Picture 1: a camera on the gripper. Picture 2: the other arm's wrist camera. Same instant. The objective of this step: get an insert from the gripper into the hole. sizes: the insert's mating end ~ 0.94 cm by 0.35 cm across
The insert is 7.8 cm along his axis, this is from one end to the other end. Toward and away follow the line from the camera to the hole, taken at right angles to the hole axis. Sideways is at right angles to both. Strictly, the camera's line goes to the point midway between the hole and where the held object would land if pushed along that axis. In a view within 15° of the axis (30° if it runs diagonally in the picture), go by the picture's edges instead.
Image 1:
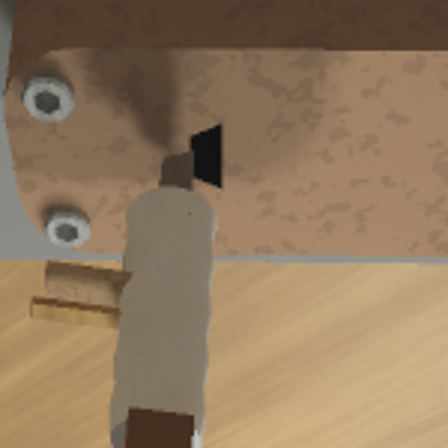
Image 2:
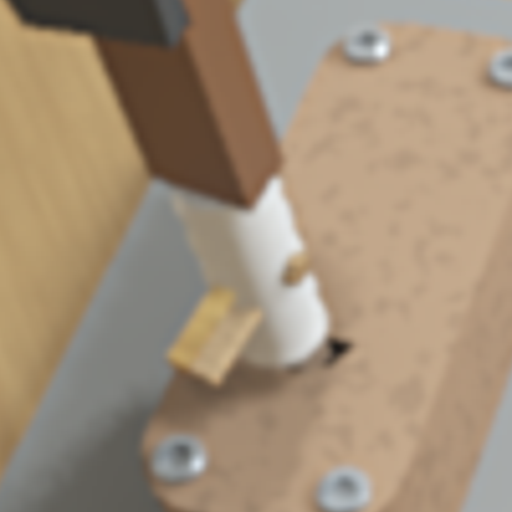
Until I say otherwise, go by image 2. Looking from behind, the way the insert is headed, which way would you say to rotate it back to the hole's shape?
Counterclockwise.
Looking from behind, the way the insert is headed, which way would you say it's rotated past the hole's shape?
Clockwise.
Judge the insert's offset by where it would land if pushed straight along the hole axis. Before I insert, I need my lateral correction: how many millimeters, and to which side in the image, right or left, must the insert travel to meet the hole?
3 mm, right
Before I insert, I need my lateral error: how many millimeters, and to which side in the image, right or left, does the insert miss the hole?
3 mm, left
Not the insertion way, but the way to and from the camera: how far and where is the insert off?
2 mm too close to the camera
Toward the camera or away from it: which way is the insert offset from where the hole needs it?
Toward
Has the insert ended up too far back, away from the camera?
No
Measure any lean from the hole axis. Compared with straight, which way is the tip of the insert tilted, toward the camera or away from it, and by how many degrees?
Away from the camera, 3°
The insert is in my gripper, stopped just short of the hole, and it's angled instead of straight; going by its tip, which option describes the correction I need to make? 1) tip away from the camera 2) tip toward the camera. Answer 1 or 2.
2
